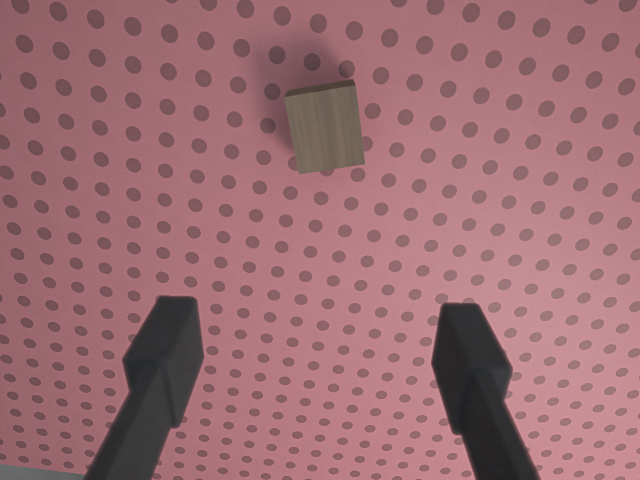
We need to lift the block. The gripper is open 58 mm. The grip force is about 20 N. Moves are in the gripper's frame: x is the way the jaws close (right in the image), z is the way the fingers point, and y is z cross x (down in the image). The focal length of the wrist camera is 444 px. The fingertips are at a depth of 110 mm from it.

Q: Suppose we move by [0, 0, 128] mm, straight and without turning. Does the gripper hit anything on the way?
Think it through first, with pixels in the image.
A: Path of the gripper's tip: [318, 331] to [322, 171]
Height above the table: 148 mm to 19 mm
Nothing is in the way.
Answer: No.

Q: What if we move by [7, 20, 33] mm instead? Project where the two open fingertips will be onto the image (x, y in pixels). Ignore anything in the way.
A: [251, 315] and [425, 319]

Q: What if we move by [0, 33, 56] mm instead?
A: [245, 306] and [392, 309]
